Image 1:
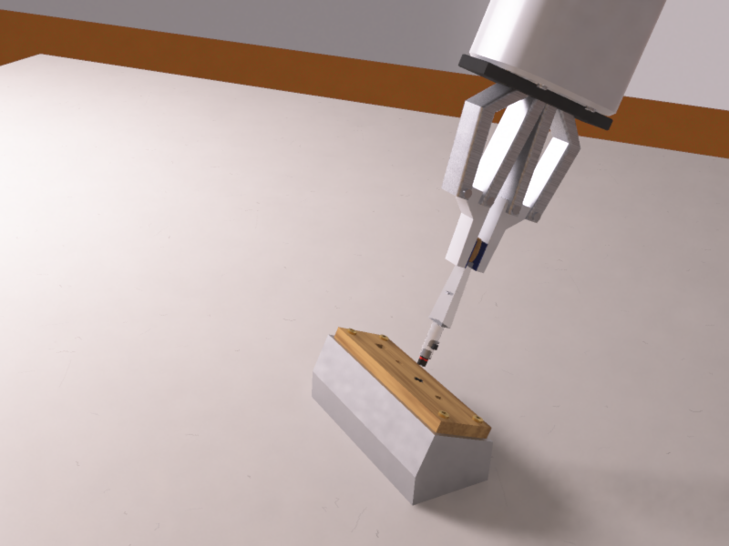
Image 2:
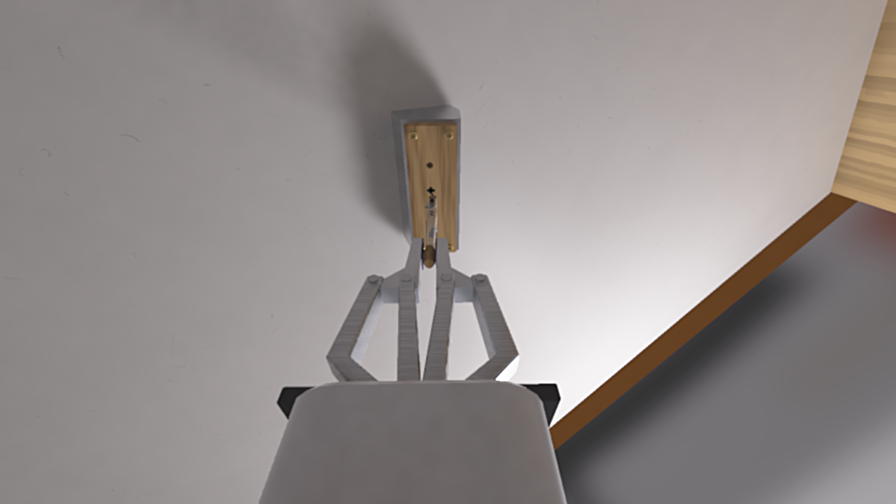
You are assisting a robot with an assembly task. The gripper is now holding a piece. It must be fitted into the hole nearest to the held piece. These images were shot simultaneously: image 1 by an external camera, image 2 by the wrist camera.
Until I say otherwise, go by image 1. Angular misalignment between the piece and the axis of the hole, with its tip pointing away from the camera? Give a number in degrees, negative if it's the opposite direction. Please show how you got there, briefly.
If it were straight, the piece would be seen about 74° from end-on
It's seen about 75° from end-on
Its back end leans 75 - 74 = 1° farther from the camera, so its tip points closer to the camera
Answer: -1
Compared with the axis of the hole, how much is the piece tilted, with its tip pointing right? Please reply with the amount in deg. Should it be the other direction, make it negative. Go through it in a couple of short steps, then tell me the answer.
Tip at [421, 364]
50 mm back along its center line: [460, 274]
If it were straight, that would be at [461, 275]
The difference has a component of 1.7 px left
At about 2.05 px/mm, that's 1.7 / 2.05 = 0.8 mm
Its back end leans asin(0.8 / 50) = 1° that way, so its tip points right
Answer: 1
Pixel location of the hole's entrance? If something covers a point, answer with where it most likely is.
[418, 379]
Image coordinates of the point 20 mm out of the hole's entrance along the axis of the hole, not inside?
[434, 344]
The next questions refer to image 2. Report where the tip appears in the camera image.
[432, 197]
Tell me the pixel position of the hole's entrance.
[430, 190]
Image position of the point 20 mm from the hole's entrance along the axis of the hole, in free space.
[430, 204]
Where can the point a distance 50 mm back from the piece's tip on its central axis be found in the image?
[430, 240]
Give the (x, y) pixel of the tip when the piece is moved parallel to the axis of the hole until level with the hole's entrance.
[432, 192]
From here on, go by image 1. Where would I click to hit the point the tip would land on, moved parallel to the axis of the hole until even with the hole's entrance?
[415, 378]
